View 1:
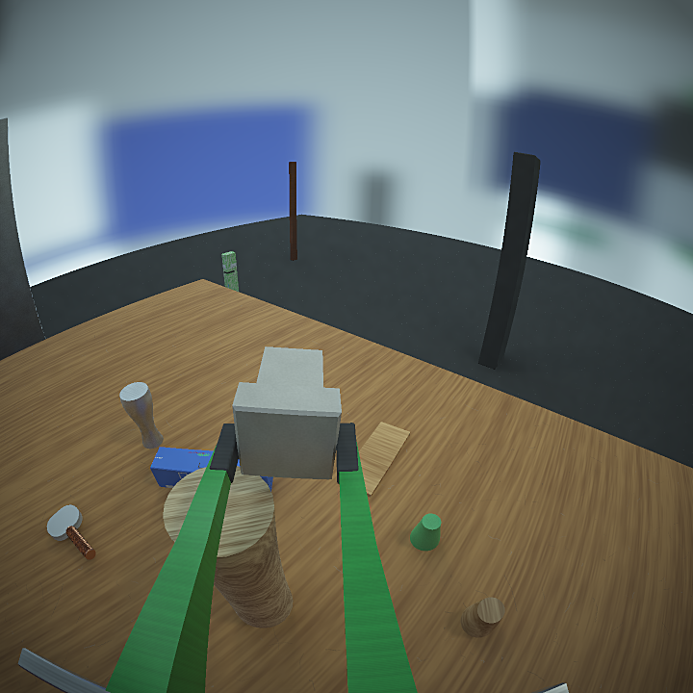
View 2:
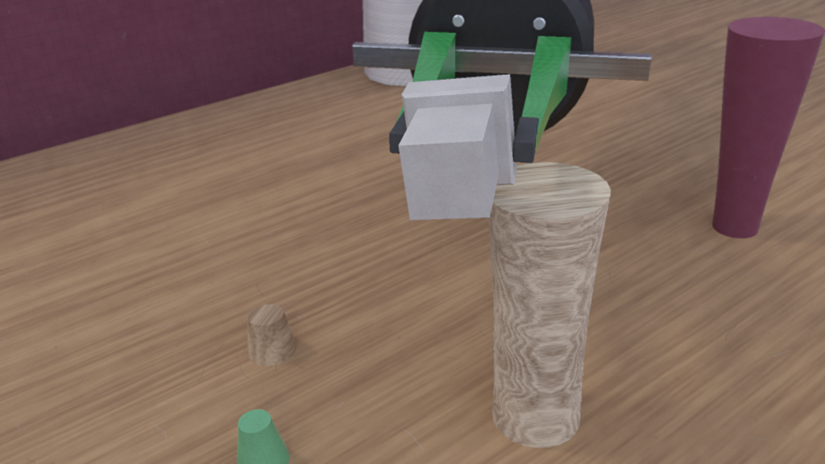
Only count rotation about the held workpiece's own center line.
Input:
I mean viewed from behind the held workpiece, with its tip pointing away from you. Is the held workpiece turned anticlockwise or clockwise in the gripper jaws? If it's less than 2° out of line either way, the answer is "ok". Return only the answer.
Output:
Clockwise

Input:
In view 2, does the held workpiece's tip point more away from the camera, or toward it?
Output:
Toward

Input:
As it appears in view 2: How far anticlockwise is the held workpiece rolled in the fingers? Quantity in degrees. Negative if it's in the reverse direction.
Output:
7

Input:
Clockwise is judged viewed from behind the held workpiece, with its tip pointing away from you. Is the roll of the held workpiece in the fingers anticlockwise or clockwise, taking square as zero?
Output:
Clockwise
